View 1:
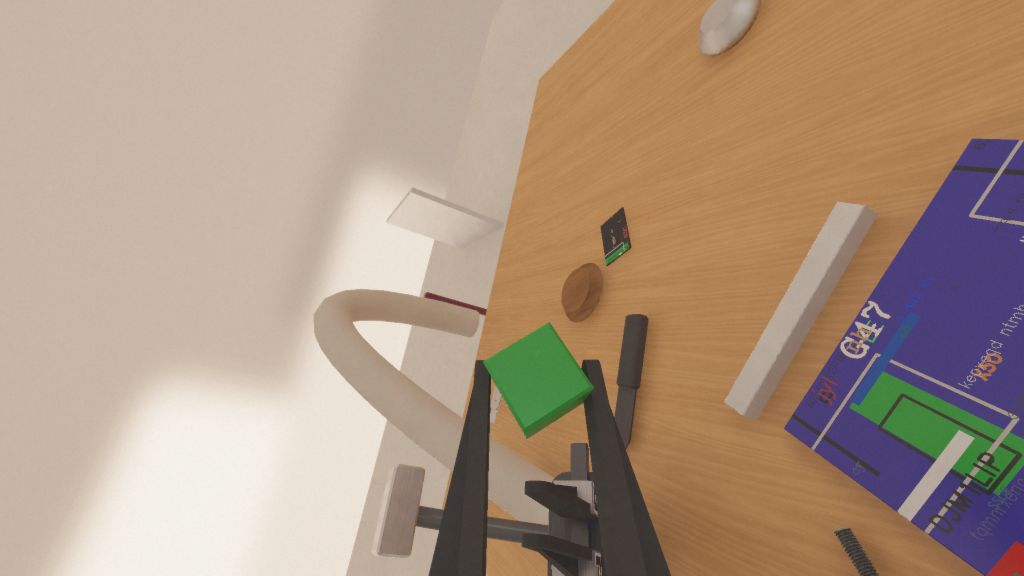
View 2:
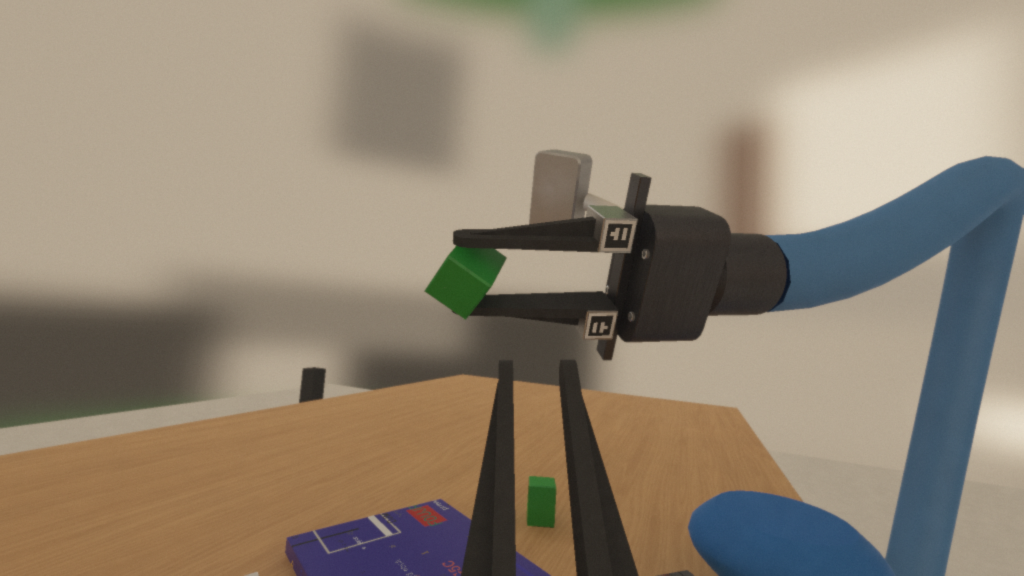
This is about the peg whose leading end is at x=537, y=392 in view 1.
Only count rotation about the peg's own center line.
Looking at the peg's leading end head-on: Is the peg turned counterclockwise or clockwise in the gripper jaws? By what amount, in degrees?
30° clockwise
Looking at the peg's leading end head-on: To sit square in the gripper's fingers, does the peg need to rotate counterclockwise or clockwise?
Counterclockwise
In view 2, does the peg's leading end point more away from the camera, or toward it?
Toward
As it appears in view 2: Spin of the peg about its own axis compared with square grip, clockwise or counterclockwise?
Clockwise
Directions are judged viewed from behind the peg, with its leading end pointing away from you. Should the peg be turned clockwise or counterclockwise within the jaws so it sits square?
Clockwise
